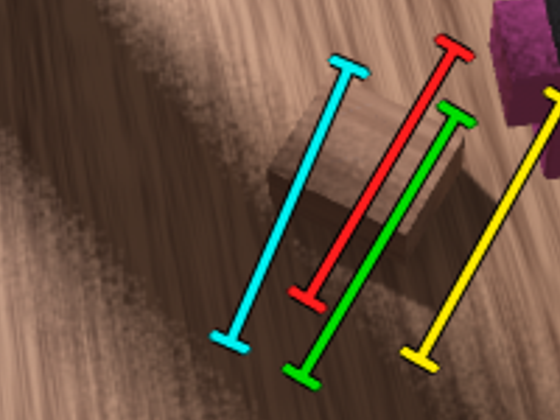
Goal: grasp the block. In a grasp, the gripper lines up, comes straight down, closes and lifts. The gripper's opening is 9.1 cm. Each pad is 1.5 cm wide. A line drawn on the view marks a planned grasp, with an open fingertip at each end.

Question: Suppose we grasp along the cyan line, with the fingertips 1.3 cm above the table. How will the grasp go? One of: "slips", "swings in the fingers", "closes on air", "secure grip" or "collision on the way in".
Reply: secure grip
